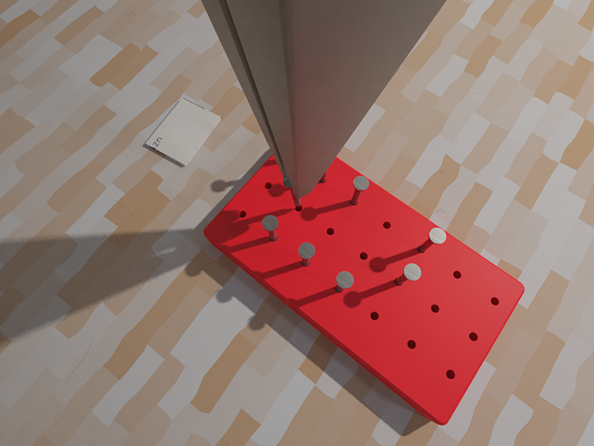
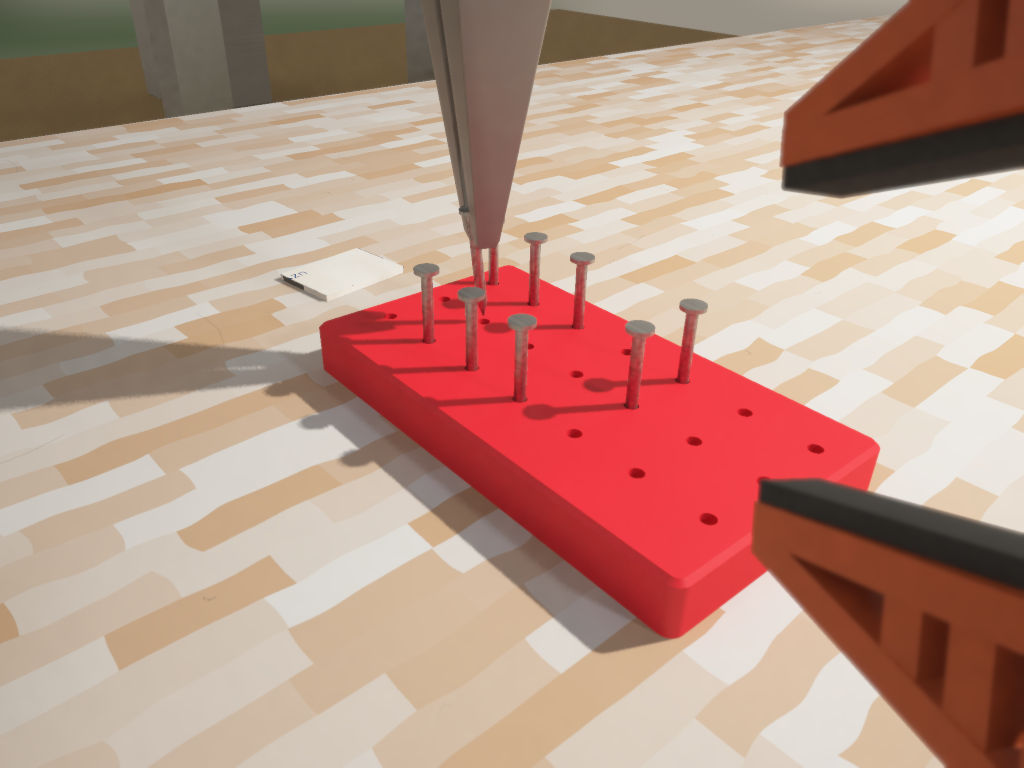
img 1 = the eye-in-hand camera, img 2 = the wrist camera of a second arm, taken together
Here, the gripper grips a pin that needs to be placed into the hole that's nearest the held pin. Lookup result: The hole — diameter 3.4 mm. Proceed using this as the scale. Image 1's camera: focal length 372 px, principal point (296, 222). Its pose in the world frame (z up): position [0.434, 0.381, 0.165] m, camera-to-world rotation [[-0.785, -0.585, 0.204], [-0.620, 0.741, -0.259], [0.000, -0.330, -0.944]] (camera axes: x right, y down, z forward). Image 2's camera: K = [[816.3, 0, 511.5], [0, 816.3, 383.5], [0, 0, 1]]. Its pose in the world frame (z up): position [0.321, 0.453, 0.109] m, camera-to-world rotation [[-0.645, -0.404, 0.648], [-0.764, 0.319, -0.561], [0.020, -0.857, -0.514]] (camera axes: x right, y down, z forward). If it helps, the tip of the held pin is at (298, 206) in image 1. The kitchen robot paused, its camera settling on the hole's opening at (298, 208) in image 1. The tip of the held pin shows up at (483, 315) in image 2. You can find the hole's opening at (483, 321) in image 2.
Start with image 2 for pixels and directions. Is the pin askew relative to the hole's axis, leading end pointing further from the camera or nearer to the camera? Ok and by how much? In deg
1 degree further

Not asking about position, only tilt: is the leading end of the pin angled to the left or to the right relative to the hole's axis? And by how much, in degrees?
6 degrees right

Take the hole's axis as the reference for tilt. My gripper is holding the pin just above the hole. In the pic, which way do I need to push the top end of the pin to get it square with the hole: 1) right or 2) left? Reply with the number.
1

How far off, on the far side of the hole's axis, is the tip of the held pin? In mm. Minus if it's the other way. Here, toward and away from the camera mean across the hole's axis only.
0.1

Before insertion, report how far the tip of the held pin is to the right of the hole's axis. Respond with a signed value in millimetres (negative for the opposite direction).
0.0

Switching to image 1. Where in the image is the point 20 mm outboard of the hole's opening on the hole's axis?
(298, 189)

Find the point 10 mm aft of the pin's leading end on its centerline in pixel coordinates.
(296, 198)

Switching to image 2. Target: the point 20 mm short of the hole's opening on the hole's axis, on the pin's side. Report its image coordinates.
(483, 249)

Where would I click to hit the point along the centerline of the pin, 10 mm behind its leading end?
(479, 280)

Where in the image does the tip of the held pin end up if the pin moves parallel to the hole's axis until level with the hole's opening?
(483, 321)

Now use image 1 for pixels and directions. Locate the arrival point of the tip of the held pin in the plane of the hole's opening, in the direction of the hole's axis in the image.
(298, 207)
